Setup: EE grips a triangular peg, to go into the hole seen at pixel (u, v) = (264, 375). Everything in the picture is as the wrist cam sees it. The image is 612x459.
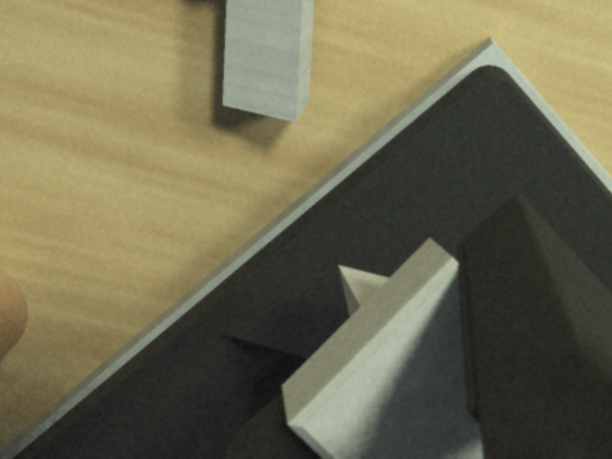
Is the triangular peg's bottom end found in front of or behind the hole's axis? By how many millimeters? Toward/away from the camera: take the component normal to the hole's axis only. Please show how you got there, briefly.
Tip at (383,311), hole at (264,375)
Gap along the axis ≈ 32.6 mm
Pushed straight in, it lands at (392,230)
Its miss has a component of 168.0 px toward the viewer
Scale that way ≈ 4.95 px/mm
Offset = 168.0 / 4.95 = 33.9 mm
So: in front, 33.9 mm
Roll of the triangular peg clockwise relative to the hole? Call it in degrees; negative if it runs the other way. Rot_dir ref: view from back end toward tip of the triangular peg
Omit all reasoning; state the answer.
-1
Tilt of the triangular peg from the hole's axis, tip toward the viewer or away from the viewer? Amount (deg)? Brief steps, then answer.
Tip at (383,311)
30 mm back along its center line: (422,374)
If it were straight, that would be at (369,427)
The difference has a component of 56.5 px toward the viewer
At about 7.67 px/mm, that's 56.5 / 7.67 = 7.4 mm
Its back end leans asin(7.4 / 30) = 14° that way, so its tip points away from the viewer
So: away, 14°
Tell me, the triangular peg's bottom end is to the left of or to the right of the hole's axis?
right
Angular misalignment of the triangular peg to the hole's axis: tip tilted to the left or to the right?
left
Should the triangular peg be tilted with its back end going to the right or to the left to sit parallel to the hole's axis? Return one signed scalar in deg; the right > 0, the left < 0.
-9
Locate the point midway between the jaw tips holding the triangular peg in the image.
(425,368)
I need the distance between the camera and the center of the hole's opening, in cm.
19.1 cm
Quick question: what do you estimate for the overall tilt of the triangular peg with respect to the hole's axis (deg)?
17°
